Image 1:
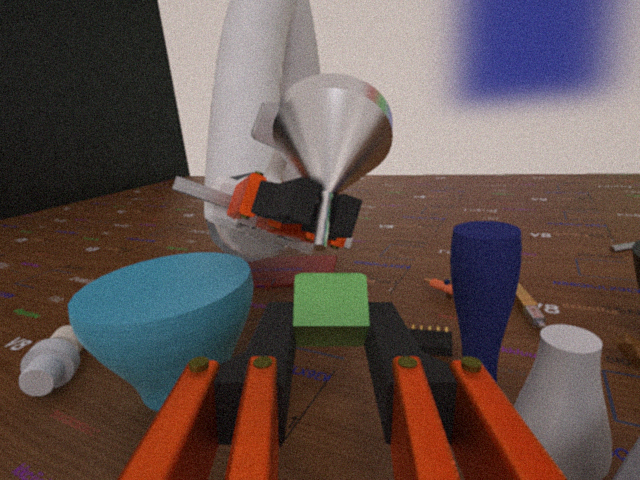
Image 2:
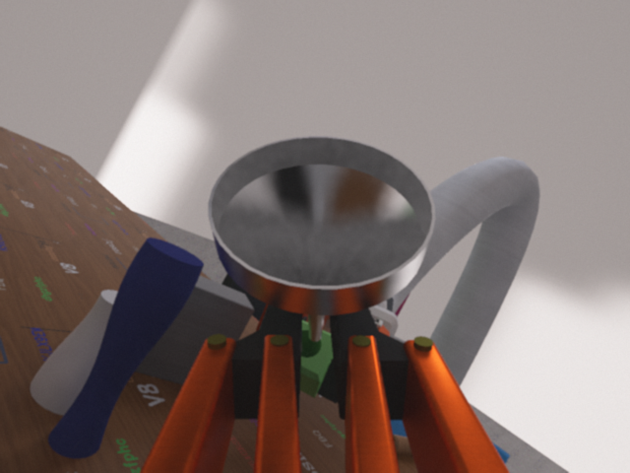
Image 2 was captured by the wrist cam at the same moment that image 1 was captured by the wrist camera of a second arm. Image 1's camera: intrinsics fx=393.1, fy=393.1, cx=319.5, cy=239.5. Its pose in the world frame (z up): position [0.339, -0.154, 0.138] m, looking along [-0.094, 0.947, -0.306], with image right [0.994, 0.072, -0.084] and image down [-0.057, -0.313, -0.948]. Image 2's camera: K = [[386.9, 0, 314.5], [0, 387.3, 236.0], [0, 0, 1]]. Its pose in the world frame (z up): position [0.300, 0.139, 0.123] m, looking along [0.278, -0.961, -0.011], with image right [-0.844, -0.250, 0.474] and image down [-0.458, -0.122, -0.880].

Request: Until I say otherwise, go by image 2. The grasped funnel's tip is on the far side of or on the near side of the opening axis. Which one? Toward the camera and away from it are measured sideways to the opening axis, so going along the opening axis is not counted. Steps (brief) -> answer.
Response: Image 2: tip at (315, 335), opening at (306, 343)
Image 1: tip at (319, 247), opening at (330, 283)
Let g be the gap along the axis, d the offset away from image 2's camera, and s the offset to the right in image 2
s ≈ 2.6 mm
In image 2 it looks 3.6 mm out along the axis: 0.46 g + 0.89 d - 0.01 s = 3.6
In image 1 it looks 13.8 mm out along the axis: 0.91 g + 0.41 d + 0.11 s = 13.8
Solving: g = 17.0 mm, d = -4.7 mm
Answer: near side
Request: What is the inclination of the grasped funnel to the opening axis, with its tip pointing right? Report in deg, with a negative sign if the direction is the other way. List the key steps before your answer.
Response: Tip at (315, 335)
50 mm back along its center line: (319, 250)
If it were straight, that would be at (335, 253)
The difference has a component of 16.5 px left
At about 3.42 px/mm, that's 16.5 / 3.42 = 4.8 mm
Its tail end leans asin(4.8 / 50) = 6° that way, so its tip points right
Answer: 6
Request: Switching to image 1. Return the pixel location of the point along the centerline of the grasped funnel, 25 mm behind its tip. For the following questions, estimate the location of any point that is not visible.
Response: (325, 198)
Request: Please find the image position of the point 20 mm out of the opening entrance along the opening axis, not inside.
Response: (329, 236)
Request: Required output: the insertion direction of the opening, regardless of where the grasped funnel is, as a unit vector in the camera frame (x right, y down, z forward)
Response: [0.00, 0.85, -0.52]
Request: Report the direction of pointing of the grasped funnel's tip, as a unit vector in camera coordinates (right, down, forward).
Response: [-0.09, 0.84, -0.54]
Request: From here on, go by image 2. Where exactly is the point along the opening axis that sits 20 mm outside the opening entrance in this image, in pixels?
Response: (311, 319)
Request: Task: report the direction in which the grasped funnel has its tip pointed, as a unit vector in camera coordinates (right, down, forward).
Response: [-0.02, 0.68, 0.73]
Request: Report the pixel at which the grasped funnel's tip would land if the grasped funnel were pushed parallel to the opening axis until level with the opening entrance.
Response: (310, 354)
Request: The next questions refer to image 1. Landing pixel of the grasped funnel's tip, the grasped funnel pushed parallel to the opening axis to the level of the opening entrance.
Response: (319, 287)
